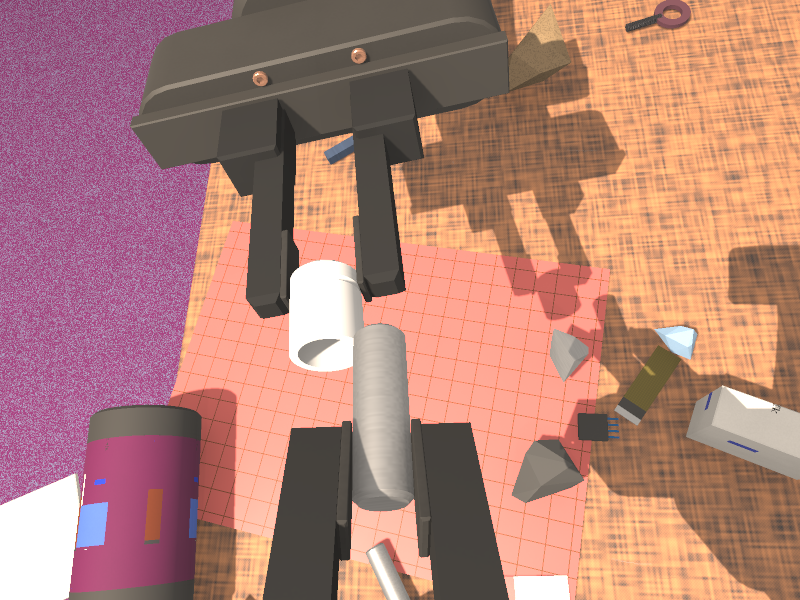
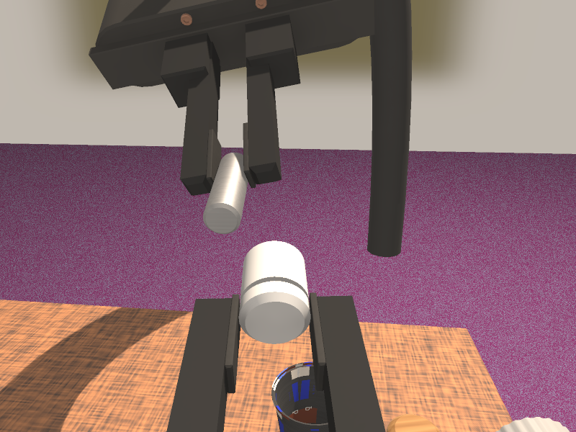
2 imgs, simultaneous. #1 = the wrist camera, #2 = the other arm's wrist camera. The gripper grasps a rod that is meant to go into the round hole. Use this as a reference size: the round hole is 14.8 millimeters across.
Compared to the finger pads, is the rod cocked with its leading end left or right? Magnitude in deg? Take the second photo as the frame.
0°
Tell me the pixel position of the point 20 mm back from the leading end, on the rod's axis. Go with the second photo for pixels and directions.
(229, 187)
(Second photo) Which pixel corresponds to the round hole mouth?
(274, 265)
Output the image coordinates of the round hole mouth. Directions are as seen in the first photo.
(327, 353)
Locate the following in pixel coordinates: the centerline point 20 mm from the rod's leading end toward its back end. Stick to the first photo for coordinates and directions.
(381, 418)
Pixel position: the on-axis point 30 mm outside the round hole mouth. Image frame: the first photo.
(331, 472)
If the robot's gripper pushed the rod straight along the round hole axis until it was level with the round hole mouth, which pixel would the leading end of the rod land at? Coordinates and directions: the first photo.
(377, 314)
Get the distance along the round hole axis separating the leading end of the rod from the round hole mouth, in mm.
5.4
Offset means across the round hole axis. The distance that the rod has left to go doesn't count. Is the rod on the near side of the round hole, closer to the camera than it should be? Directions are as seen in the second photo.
Yes
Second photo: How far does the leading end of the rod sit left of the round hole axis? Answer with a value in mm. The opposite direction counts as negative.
17.2
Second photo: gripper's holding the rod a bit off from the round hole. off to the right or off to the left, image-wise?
to the left
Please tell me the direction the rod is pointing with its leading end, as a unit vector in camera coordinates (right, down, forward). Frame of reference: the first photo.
[-0.04, -0.81, 0.58]
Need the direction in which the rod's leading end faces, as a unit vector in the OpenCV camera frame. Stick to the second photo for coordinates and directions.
[-0.01, 0.56, -0.83]
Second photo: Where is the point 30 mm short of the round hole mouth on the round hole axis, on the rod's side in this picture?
(273, 215)
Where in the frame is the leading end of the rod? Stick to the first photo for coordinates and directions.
(379, 334)
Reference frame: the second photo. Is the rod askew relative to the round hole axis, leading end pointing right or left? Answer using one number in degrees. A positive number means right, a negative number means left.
-2
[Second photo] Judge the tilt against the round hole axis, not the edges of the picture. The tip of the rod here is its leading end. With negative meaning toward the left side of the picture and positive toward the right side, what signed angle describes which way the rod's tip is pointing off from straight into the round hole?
-2°
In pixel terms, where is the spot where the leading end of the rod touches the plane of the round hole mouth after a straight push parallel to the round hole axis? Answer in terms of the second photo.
(219, 230)
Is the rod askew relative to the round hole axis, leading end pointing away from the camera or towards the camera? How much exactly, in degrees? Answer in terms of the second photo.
2° away
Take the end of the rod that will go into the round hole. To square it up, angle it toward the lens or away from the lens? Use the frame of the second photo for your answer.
Toward the lens
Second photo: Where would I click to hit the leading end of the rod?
(221, 220)
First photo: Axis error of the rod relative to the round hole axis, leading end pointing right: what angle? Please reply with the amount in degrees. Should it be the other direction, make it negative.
3
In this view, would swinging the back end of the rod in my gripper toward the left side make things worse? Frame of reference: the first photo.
Yes
